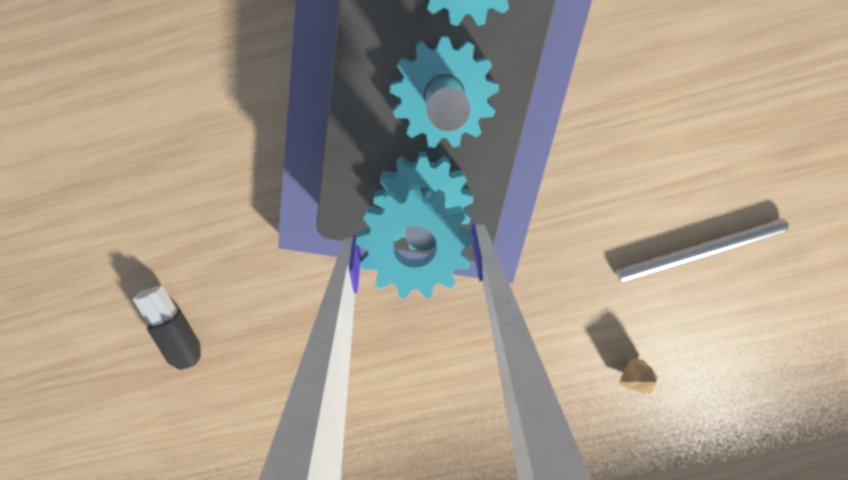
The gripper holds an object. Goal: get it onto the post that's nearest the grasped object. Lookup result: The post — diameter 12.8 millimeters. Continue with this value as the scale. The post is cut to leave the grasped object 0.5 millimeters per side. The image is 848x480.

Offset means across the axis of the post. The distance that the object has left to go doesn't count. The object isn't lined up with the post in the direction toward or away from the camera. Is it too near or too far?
Too far
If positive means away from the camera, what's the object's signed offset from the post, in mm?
+1.4 mm
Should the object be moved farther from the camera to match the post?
No
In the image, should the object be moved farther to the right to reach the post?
Yes
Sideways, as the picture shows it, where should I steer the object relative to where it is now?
Further right
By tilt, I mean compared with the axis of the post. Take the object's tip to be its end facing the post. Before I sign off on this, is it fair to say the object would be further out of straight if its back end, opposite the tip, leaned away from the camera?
No
